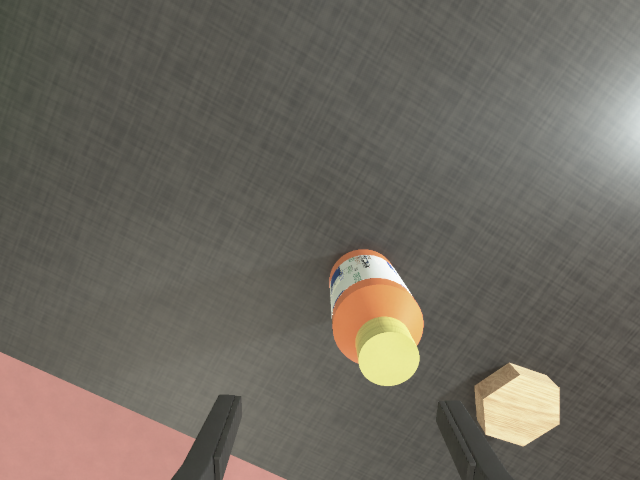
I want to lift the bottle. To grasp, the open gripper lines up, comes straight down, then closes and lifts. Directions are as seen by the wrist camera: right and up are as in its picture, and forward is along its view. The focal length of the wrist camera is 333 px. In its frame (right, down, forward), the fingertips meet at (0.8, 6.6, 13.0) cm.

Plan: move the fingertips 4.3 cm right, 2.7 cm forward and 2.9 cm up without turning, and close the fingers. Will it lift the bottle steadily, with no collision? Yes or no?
No

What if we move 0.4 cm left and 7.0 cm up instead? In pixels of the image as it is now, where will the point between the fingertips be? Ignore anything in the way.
(329, 228)

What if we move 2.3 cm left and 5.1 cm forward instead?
(292, 360)

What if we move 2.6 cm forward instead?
(336, 379)

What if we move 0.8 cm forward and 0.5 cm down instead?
(338, 410)

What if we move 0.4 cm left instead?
(330, 407)

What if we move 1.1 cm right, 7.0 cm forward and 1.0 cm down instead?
(351, 365)

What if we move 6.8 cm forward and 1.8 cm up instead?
(332, 320)
